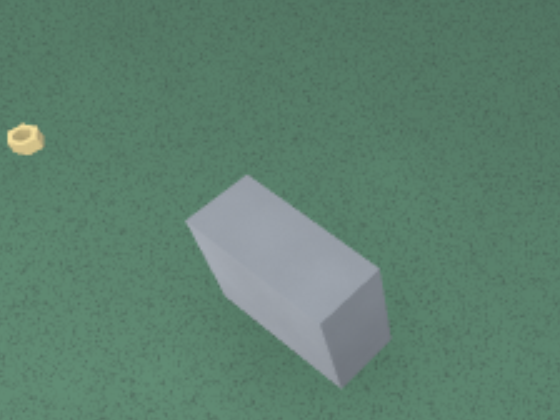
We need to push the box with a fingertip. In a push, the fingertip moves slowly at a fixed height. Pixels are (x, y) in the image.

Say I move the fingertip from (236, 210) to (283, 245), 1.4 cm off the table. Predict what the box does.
It slides, and turns clockwise by about 20° (seen from above).
